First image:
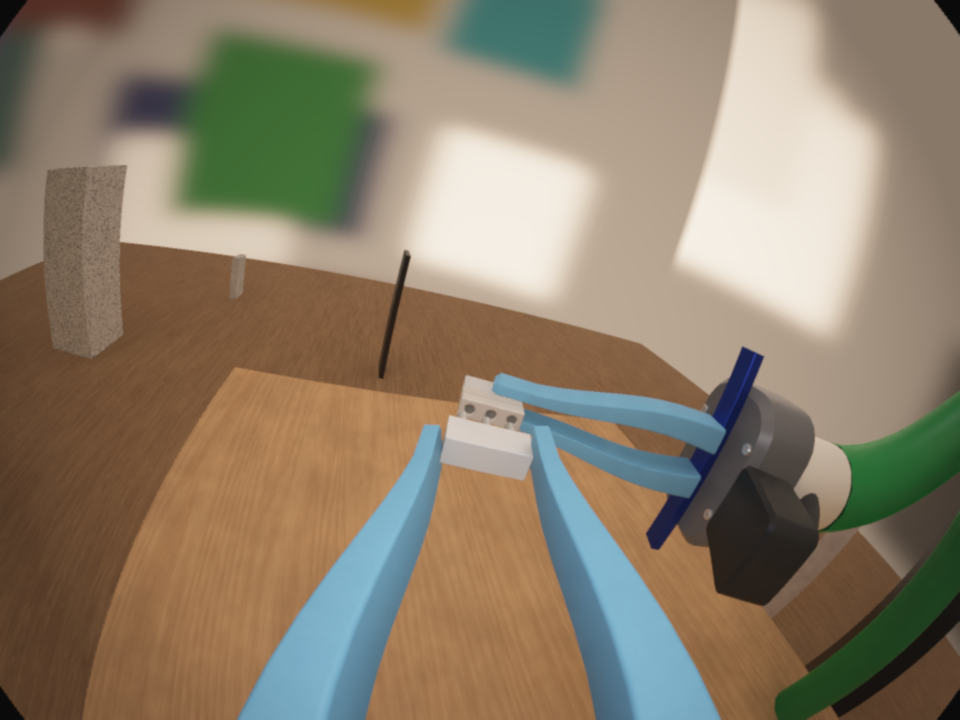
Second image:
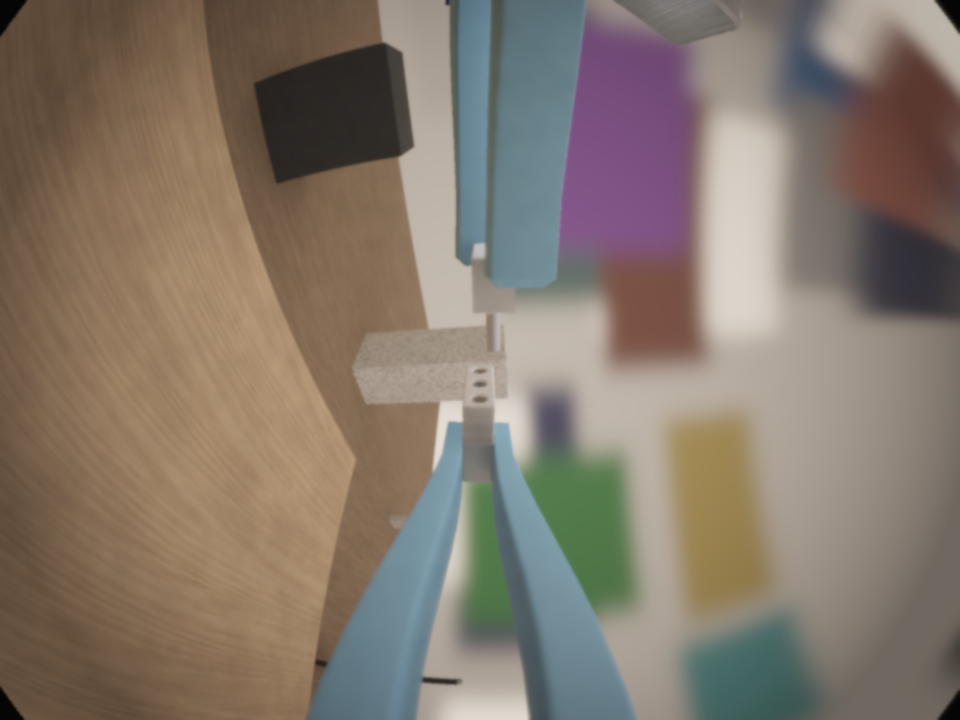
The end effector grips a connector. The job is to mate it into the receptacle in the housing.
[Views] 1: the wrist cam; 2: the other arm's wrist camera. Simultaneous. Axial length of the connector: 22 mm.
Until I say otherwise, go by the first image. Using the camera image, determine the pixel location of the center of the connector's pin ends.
[485, 421]
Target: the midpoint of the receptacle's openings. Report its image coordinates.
[490, 415]
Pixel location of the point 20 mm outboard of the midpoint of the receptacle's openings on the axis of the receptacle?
[490, 442]
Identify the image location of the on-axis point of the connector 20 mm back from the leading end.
[486, 455]
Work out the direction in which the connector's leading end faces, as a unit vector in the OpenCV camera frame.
[0.01, -0.34, 0.94]
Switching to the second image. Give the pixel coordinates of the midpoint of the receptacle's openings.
[479, 383]
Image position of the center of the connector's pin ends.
[492, 336]
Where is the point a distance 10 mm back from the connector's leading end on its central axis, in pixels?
[492, 298]
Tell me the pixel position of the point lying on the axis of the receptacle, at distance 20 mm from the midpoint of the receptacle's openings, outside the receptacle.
[481, 308]
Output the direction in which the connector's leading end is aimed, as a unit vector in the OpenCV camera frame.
[0.02, 0.90, 0.43]
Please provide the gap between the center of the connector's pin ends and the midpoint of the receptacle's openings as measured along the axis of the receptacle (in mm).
12.1 mm
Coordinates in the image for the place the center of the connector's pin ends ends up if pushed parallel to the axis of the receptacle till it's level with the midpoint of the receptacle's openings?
[491, 378]
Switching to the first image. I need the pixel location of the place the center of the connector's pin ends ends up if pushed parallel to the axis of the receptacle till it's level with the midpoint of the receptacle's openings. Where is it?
[486, 405]
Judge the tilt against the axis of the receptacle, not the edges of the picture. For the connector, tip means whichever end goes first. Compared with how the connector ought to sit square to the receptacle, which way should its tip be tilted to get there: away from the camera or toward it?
Away from the camera
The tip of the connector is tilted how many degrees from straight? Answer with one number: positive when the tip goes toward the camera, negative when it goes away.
+3°
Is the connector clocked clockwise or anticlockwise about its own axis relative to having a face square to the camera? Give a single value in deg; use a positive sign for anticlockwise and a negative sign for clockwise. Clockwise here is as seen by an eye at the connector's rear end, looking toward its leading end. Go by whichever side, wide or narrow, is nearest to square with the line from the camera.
-17
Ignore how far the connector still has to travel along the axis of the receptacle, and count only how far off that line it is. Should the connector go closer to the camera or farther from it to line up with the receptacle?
Farther
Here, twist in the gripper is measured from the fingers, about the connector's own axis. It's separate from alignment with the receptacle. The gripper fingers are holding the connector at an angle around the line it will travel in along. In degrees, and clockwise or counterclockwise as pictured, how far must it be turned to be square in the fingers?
15 degrees, counterclockwise
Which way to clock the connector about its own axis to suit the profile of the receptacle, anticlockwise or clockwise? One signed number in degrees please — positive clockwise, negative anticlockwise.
0
